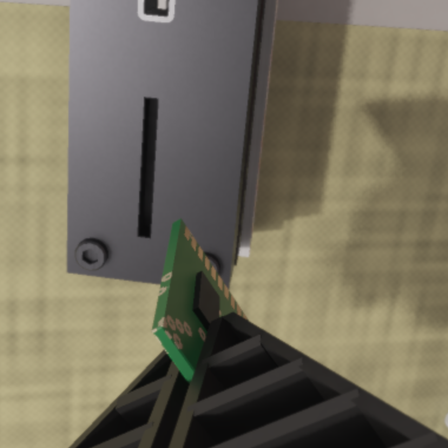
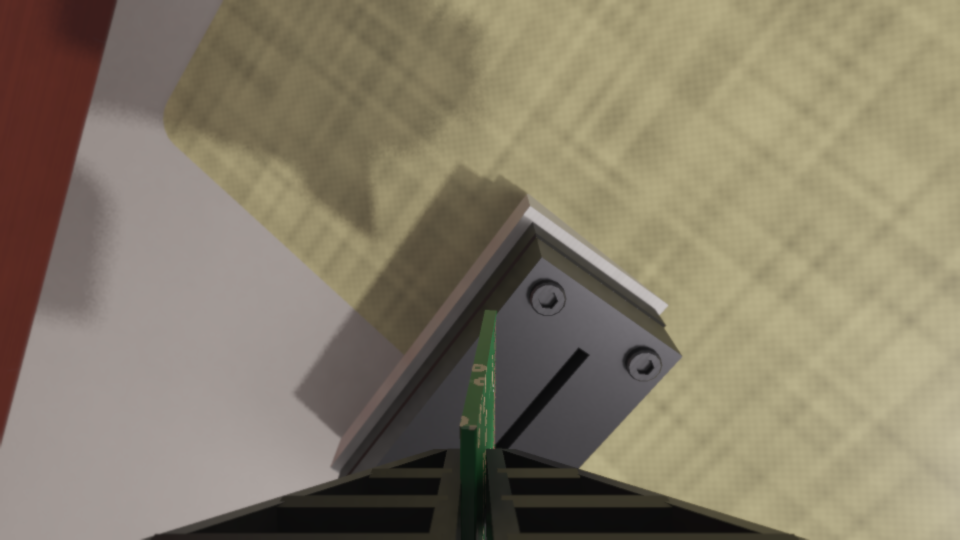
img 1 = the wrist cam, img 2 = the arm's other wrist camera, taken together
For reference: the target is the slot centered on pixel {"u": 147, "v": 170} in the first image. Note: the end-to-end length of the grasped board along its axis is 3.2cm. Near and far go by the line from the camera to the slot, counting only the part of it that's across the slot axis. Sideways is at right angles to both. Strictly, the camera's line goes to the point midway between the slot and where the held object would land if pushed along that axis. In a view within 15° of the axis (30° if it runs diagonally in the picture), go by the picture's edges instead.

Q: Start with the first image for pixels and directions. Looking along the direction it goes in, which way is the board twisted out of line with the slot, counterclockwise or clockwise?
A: It's twisted 36° counterclockwise out of line.
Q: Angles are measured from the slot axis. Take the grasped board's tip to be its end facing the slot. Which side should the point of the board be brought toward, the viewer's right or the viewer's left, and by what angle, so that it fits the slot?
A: The viewer's right, 5°
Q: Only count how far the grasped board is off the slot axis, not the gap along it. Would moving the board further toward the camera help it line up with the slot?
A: Yes
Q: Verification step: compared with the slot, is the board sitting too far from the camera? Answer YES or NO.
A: YES
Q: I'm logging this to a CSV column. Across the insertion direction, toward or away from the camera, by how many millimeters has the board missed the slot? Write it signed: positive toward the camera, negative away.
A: -3
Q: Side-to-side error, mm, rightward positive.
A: 20 mm
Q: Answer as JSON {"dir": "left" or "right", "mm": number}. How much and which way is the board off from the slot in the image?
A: {"dir": "right", "mm": 20}
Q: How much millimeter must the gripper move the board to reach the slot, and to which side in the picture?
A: 20 mm to the left
